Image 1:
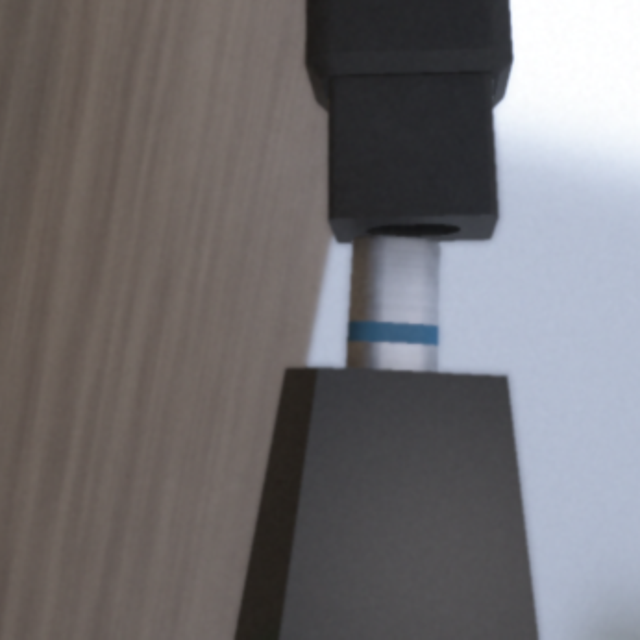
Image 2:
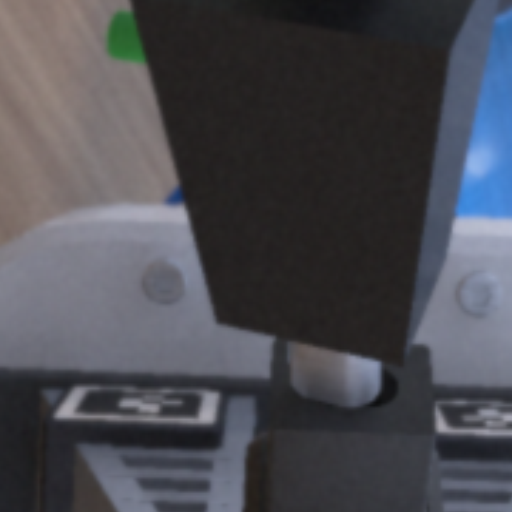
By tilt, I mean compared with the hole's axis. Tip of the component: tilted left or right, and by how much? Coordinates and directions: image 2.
Right by 3°
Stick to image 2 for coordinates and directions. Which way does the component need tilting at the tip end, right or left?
Left
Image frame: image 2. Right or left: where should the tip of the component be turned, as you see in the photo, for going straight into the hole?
left
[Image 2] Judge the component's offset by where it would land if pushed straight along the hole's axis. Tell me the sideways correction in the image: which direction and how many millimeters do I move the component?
Right, 1 mm
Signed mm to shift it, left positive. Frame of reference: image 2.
-1 mm
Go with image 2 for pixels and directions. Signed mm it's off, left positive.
1 mm
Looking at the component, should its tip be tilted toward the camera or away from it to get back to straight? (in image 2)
toward
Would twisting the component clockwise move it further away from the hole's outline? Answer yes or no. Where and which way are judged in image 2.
Yes
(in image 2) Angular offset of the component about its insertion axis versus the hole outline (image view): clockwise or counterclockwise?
clockwise
